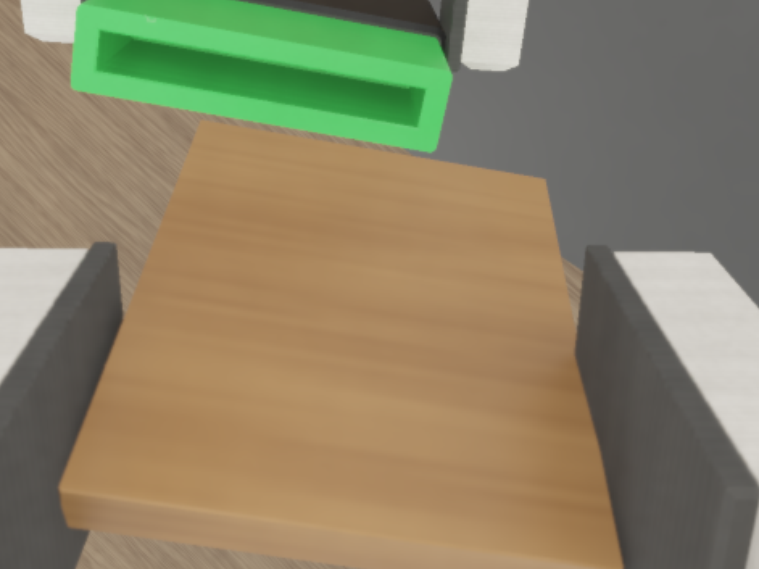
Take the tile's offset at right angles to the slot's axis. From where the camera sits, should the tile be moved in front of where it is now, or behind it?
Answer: in front

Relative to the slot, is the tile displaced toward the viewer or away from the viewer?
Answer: Away from the viewer

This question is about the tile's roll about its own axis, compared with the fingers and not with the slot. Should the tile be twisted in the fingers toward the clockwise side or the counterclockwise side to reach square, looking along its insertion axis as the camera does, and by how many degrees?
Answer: the counterclockwise side, 9 degrees

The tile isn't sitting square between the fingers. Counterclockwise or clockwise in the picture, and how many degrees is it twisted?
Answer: Clockwise, 9°

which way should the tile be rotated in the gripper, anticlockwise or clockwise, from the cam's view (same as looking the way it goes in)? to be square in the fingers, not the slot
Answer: anticlockwise

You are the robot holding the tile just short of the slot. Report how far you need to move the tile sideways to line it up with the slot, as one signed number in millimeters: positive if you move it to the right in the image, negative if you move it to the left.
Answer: -15.6 mm

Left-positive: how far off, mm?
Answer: -15.6 mm

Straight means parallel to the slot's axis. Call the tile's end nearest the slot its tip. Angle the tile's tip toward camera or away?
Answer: away

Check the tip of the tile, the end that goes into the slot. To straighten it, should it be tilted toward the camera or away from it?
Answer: Away from it
